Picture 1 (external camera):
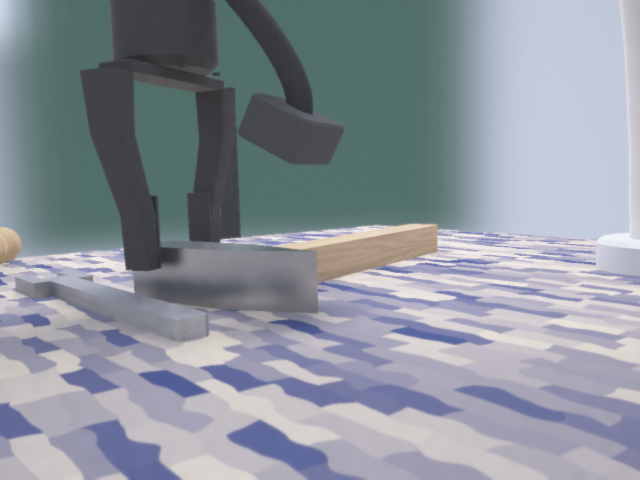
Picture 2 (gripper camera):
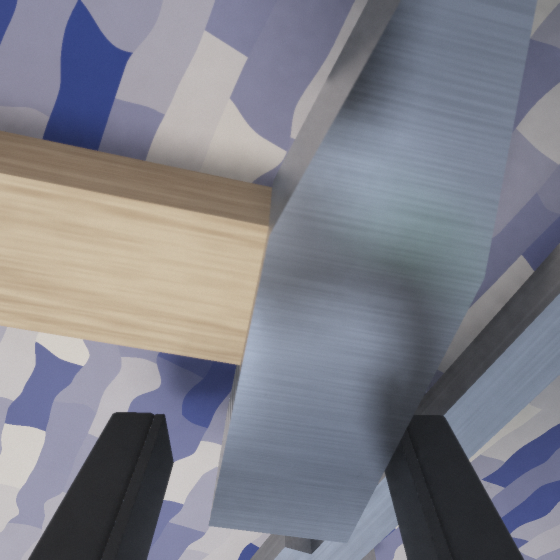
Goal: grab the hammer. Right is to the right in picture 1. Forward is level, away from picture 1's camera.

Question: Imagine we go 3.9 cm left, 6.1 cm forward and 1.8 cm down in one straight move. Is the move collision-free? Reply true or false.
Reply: false
